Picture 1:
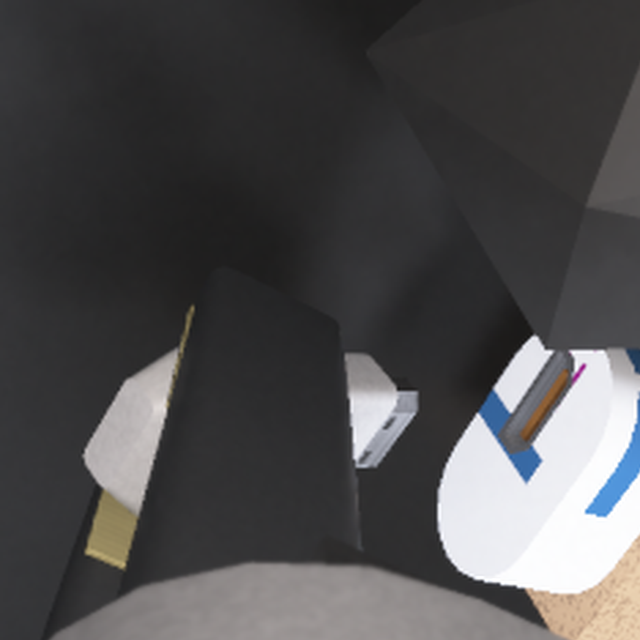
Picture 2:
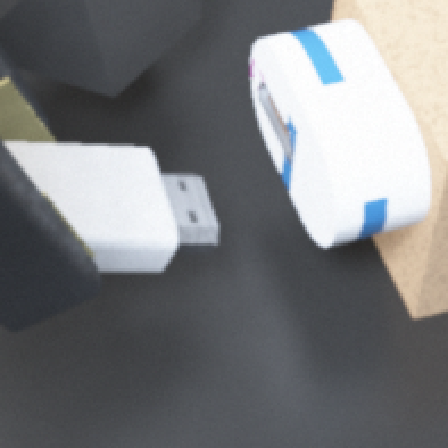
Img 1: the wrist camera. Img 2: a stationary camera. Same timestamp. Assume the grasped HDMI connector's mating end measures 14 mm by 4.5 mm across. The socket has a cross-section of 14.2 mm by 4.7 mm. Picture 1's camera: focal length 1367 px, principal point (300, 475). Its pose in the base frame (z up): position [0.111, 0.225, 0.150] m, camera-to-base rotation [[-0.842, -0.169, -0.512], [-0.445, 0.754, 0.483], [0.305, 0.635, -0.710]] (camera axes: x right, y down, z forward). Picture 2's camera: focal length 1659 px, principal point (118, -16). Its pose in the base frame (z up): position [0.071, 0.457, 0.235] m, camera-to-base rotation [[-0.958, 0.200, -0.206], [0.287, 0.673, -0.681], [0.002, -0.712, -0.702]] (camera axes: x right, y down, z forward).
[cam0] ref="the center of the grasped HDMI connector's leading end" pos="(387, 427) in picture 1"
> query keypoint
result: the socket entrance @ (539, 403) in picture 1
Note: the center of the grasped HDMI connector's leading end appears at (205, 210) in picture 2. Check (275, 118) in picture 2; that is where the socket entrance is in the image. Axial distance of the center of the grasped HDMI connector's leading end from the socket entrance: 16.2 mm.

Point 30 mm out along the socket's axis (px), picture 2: (103, 158)
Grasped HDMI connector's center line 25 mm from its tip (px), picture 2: (64, 206)
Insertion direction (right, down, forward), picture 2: [0.96, -0.20, 0.21]
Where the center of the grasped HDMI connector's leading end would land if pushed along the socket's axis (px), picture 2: (298, 187)
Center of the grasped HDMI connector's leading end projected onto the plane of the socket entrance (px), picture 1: (481, 449)
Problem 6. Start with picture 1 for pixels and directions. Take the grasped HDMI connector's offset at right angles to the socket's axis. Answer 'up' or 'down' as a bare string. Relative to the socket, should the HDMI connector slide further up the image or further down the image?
up
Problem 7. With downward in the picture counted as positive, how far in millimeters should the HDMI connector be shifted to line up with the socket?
-7.9 mm
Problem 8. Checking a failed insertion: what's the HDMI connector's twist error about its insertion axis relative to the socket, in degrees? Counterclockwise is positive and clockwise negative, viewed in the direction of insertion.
-3°
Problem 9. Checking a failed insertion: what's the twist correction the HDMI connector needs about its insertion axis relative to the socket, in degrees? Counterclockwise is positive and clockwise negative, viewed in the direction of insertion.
3°
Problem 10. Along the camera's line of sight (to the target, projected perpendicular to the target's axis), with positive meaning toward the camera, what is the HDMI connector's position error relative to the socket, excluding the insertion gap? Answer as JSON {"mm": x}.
{"mm": -9.5}
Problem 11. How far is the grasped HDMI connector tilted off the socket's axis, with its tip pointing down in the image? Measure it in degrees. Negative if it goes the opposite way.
-8
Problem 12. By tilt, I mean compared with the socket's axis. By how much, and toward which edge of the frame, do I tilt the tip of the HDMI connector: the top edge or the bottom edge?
8° toward the bottom edge
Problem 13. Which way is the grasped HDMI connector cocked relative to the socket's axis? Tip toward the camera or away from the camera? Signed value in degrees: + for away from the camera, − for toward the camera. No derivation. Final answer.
19
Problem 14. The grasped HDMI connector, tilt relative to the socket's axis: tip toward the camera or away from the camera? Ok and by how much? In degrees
Away, 19°
